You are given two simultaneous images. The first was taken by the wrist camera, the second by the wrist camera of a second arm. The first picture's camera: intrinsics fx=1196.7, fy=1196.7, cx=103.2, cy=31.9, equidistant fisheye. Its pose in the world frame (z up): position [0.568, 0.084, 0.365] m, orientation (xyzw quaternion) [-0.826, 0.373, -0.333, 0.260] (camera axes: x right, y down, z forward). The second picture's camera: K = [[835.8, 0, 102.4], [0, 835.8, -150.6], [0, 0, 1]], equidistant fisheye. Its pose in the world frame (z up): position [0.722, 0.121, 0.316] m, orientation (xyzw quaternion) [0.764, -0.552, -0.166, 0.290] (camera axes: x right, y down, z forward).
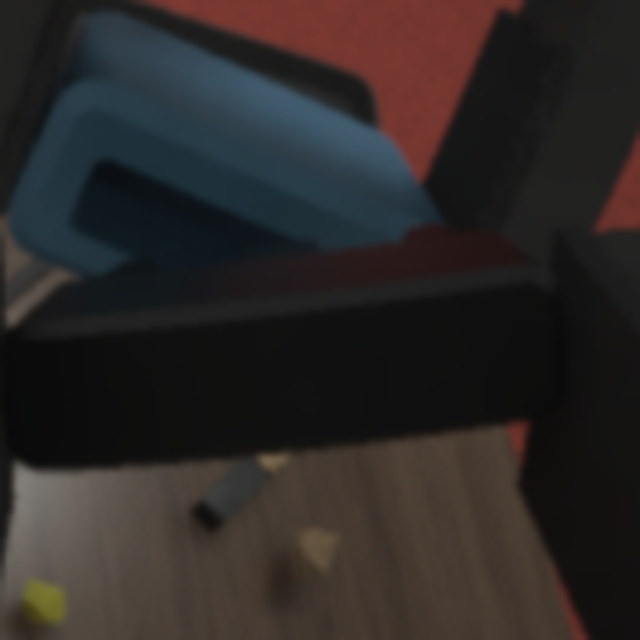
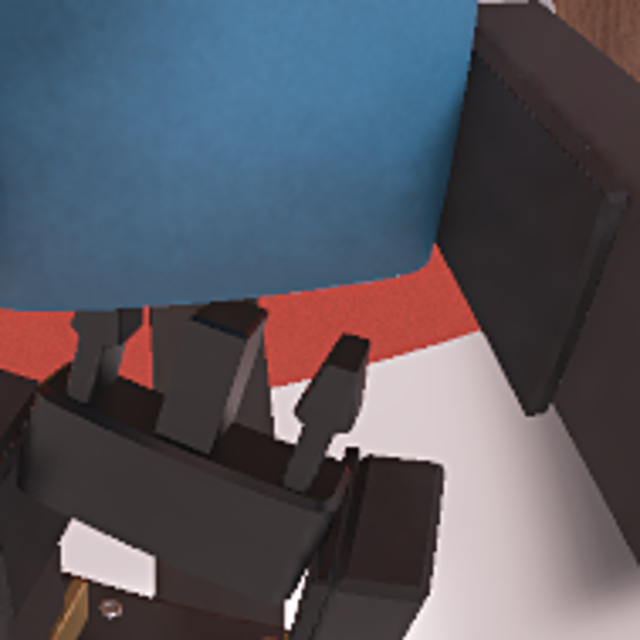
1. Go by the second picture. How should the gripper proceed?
Tilt the held buckle's back end 9 deg to the right and 13 deg away from the viewer, pivoting on its leading end. Twist it 33 deg clockwise, as seen from its back end. Shift the held buckle 3.4 mm to the left and 1.5 mm away from the viewer. Then push it straight in.

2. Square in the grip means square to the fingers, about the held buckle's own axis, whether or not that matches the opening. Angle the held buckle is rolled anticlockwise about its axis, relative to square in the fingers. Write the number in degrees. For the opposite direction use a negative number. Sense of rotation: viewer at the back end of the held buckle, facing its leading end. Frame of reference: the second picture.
7
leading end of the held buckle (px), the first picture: (284, 282)
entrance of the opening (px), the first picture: (239, 259)
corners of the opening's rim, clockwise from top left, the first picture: (99, 153), (408, 288), (368, 356), (63, 227)
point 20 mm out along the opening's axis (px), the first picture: (255, 355)
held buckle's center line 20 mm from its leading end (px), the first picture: (282, 329)
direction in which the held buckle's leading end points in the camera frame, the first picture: [0.16, 0.03, 0.99]
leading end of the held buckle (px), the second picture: (231, 311)
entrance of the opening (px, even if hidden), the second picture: (203, 249)
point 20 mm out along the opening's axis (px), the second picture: (193, 377)
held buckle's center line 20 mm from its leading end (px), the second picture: (187, 448)
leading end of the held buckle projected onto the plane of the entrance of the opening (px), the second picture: (236, 260)
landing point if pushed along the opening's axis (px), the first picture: (277, 251)

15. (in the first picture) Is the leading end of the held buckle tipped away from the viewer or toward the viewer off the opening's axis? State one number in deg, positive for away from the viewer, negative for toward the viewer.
15
